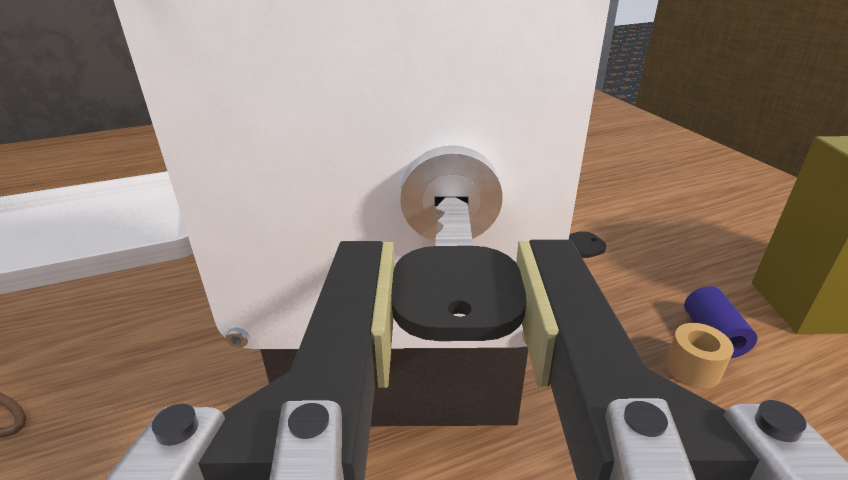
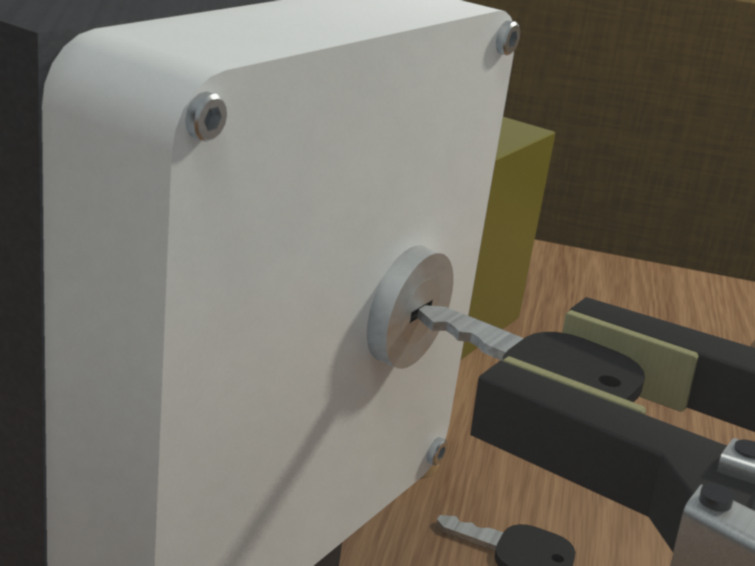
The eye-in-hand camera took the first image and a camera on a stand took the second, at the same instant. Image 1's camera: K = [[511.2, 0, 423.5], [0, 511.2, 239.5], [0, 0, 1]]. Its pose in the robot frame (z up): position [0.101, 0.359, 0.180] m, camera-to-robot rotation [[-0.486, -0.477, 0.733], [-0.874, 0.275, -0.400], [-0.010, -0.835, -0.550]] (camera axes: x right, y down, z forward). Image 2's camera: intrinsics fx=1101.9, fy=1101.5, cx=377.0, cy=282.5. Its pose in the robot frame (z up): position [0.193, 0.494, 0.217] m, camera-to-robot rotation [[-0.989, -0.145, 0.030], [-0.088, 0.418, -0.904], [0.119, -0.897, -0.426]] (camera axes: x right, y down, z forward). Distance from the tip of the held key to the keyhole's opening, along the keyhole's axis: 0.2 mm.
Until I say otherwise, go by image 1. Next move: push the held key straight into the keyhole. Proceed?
Yes. It's lined up and straight, so slide it straight in.
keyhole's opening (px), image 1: (451, 201)
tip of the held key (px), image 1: (450, 201)
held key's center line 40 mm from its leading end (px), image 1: (459, 317)
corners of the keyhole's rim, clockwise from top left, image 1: (434, 196), (468, 196), (468, 205), (434, 205)
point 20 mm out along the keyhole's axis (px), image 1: (455, 249)
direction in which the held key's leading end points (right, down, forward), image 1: [0.00, -0.55, 0.84]
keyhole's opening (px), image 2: (421, 311)
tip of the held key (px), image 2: (421, 311)
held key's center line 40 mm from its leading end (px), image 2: (611, 389)
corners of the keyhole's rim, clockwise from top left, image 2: (411, 312), (432, 299), (430, 310), (409, 323)
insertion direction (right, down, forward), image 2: [-0.82, -0.33, 0.47]
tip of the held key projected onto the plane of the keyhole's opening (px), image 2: (420, 311)
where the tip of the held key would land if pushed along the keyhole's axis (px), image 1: (450, 200)
